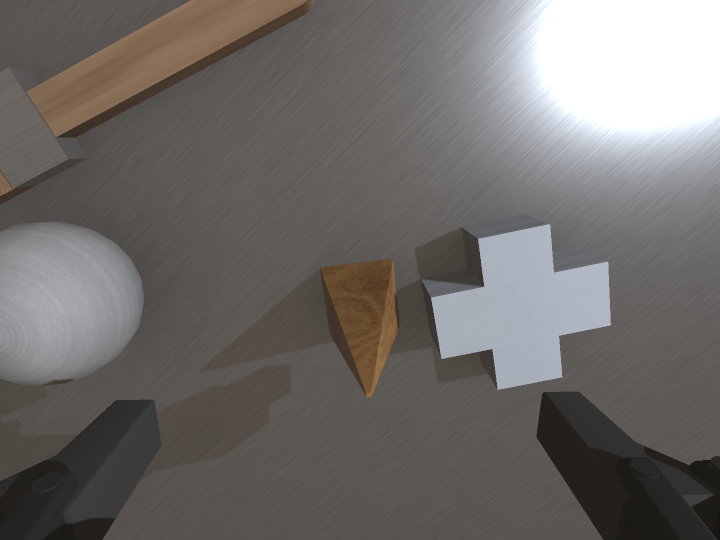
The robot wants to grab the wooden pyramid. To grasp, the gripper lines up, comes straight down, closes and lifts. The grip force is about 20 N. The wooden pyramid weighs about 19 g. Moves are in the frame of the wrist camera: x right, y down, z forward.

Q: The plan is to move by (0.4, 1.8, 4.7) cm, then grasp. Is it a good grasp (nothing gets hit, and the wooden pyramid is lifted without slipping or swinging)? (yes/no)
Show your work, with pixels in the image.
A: Open fingertips: (231, 426) and (495, 420)
Their height above the table: 5.6 cm
Way in: clear.
Between the pads: nothing. They close 1.5 cm to the side of it.
Answer: no

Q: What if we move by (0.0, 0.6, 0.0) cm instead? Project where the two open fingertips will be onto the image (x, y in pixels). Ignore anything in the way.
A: (158, 449) and (539, 441)

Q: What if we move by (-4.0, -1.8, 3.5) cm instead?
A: (87, 331) and (375, 327)

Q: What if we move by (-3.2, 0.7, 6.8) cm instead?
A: (157, 380) and (390, 375)

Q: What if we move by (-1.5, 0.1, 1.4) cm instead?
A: (129, 409) and (465, 402)

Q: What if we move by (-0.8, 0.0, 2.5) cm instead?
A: (172, 393) and (480, 388)
